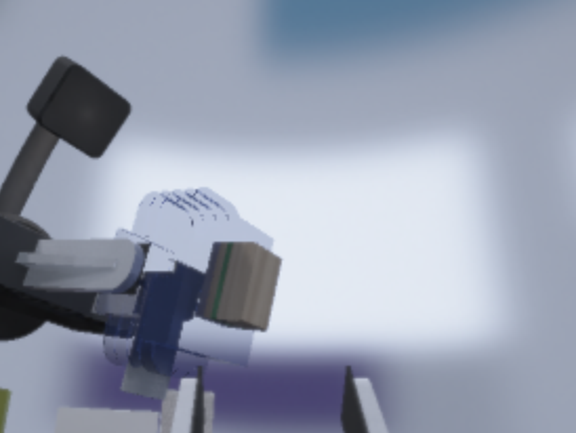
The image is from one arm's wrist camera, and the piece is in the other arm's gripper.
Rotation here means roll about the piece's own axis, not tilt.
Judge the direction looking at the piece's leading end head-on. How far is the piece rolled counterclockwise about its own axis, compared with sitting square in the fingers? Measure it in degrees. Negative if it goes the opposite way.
3
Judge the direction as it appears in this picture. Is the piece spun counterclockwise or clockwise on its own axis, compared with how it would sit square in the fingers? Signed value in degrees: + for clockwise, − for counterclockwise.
-3
